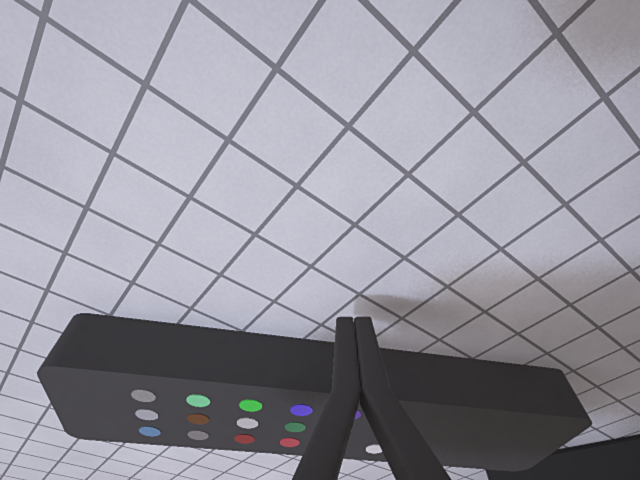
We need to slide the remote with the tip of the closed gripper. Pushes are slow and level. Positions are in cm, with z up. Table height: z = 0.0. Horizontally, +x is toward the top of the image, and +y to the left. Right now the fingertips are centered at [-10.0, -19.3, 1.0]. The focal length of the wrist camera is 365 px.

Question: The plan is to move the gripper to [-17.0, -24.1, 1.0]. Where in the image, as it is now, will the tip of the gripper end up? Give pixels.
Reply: [462, 433]

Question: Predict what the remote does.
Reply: It slides, and turns clockwise by about 20° (seen from above).

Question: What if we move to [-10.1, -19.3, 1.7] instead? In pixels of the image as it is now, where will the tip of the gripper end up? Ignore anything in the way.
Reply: [355, 349]
